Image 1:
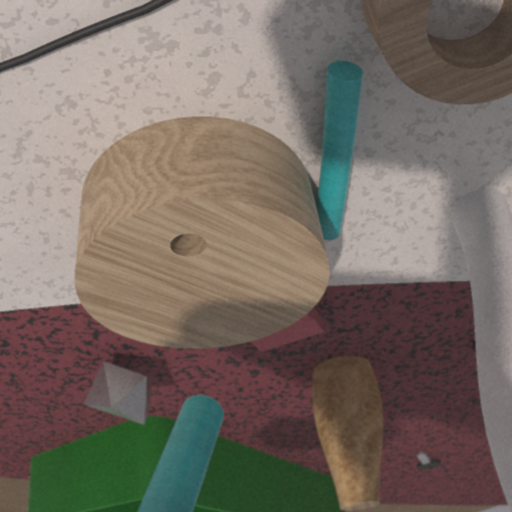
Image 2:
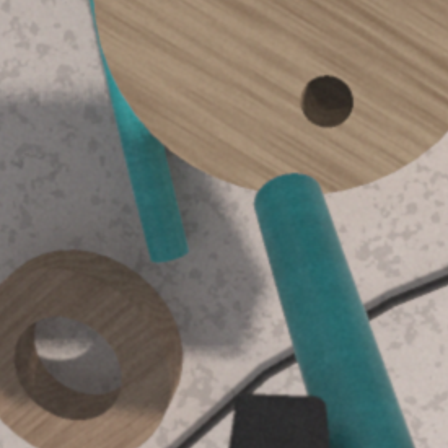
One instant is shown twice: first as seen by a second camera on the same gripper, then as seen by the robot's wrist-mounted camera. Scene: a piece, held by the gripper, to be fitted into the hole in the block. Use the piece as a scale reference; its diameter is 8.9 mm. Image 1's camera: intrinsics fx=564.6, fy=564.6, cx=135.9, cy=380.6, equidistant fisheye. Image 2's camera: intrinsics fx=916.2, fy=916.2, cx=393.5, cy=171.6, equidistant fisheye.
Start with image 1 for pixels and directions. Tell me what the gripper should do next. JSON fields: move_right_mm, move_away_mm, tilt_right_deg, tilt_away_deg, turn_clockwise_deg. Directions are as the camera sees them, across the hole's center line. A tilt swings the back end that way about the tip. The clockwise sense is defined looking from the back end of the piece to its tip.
{"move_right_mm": -1.4, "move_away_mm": 3.9, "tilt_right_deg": 15, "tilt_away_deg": 30, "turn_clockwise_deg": 0}
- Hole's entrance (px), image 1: (188, 245)
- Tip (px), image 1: (202, 412)
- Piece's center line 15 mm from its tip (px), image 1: (185, 460)
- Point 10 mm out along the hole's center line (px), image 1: (190, 276)
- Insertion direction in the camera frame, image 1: [0.01, -0.91, 0.42]
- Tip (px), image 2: (288, 199)
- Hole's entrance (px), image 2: (326, 101)
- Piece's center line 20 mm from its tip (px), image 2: (326, 320)
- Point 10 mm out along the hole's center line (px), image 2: (321, 112)
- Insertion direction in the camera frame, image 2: [0.01, -0.25, 0.97]
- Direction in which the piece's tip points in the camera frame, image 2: [-0.29, -0.65, 0.70]
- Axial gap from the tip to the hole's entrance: 47.3 mm
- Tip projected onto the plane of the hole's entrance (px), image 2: (321, 124)
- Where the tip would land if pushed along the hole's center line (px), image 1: (193, 235)
